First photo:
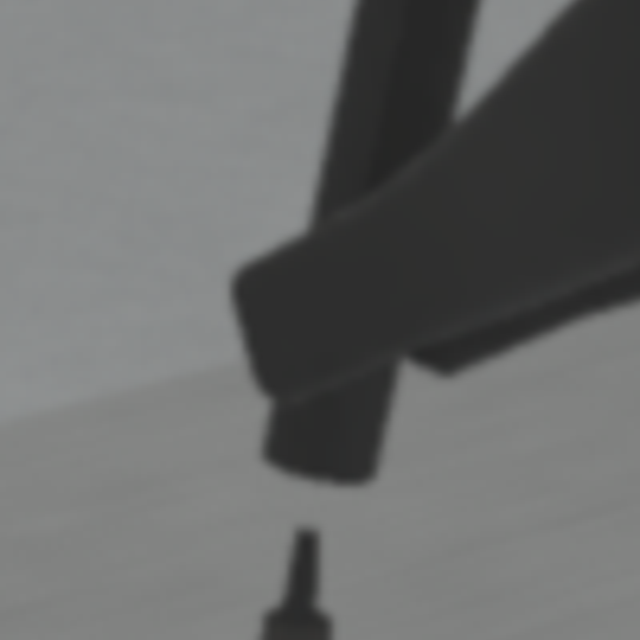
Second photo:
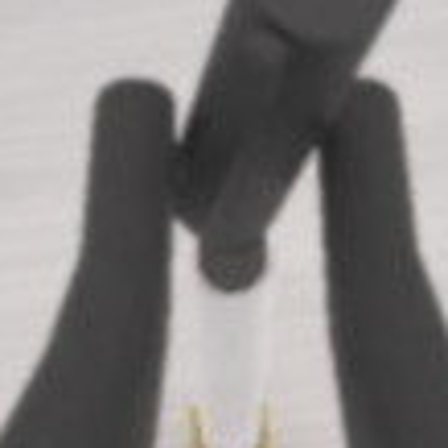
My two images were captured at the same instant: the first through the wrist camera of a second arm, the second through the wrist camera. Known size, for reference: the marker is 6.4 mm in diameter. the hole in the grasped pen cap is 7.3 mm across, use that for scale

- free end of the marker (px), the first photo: (307, 530)
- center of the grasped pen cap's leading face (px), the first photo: (317, 468)
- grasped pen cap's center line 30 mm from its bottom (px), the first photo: (396, 102)
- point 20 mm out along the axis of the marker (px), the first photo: (331, 296)
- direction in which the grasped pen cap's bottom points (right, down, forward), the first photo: [-0.14, 0.93, 0.33]
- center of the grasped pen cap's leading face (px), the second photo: (224, 188)
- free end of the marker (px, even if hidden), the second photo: (232, 195)
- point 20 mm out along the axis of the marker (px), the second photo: (233, 113)
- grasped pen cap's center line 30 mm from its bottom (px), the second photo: (286, 51)
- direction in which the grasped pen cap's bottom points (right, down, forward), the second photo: [-0.13, 0.43, 0.89]
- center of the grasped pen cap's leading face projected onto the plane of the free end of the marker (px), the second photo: (224, 210)
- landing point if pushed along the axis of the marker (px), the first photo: (310, 536)
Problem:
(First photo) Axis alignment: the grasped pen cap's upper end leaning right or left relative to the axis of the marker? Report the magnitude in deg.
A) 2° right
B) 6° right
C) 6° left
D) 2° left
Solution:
B
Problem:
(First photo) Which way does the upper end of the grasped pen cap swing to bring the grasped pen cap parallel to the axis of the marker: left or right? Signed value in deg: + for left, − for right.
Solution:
6
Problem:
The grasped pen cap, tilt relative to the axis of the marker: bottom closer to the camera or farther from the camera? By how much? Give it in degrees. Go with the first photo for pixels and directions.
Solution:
closer, 5°
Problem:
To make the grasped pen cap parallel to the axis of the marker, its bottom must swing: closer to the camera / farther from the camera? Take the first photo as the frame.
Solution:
farther
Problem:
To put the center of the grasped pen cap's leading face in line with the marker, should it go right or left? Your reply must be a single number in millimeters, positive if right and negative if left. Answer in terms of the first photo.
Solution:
-0.3
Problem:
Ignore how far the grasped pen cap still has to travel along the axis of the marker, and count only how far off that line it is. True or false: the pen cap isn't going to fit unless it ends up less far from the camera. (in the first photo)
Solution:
False
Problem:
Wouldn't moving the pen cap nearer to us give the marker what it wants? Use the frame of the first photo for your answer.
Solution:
No
